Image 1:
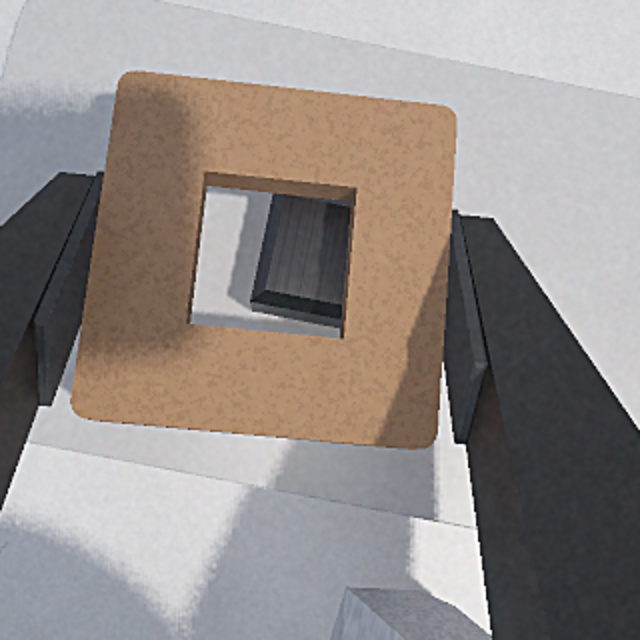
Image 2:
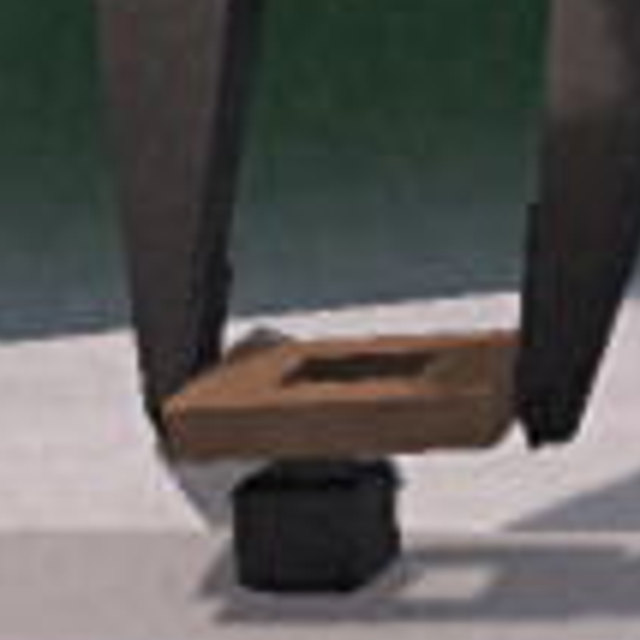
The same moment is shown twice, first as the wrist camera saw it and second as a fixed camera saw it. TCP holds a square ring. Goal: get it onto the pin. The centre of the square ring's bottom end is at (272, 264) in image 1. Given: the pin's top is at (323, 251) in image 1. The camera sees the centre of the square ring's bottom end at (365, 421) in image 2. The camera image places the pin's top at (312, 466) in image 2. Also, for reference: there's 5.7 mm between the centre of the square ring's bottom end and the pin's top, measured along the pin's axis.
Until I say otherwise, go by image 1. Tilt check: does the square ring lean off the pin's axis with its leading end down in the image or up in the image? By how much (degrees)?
down, 2°
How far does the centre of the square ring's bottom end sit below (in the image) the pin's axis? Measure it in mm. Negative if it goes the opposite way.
3.1
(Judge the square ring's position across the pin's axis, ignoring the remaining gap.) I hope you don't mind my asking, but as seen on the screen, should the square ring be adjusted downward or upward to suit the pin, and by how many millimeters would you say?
Upward, 3.1 mm
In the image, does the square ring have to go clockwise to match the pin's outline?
Yes.
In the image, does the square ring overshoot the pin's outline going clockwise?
No.
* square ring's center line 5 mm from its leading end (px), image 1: (273, 258)
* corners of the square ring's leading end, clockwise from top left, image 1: (126, 88), (447, 124), (426, 451), (77, 419)
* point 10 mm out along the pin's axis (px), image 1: (327, 238)
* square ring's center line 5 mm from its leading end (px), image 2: (362, 387)
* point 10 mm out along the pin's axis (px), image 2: (308, 398)
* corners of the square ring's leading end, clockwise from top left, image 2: (162, 465), (246, 394), (557, 379), (496, 450)
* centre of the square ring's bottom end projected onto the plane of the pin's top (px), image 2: (368, 460)
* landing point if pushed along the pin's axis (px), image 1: (272, 270)
